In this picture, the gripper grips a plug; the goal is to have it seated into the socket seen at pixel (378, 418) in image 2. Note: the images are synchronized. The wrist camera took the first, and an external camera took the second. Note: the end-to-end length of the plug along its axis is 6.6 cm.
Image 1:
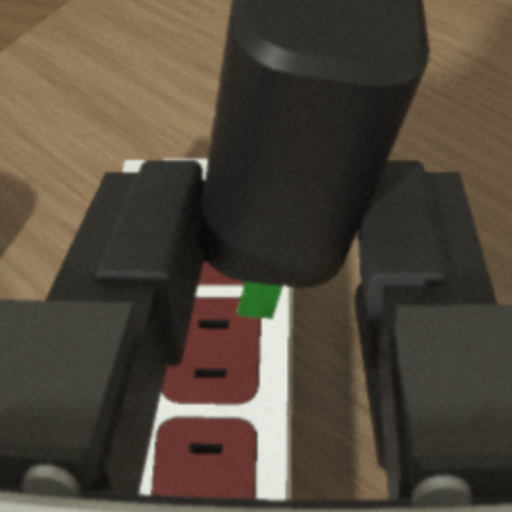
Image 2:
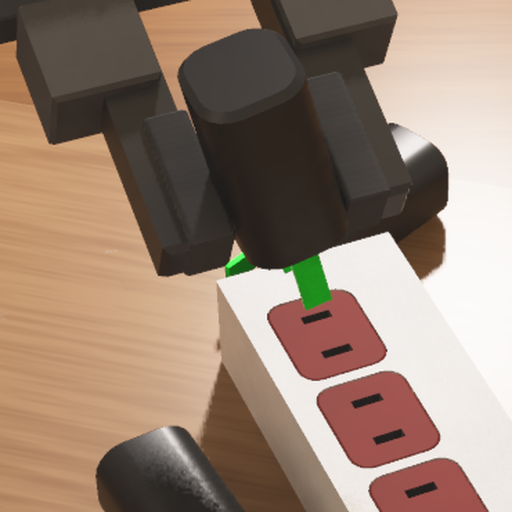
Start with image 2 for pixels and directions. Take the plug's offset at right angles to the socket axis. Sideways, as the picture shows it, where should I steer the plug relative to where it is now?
Further right
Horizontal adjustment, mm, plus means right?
15.4 mm
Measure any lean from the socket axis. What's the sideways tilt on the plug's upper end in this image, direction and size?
Left, 11°
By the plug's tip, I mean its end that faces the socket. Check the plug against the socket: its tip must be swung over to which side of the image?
Left
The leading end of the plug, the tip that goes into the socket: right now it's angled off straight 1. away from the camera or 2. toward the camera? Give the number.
1
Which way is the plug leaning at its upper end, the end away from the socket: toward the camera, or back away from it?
Toward the camera
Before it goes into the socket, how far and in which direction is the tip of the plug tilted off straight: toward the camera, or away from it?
5° away from the camera
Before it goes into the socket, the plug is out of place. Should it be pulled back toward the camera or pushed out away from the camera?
Pulled back
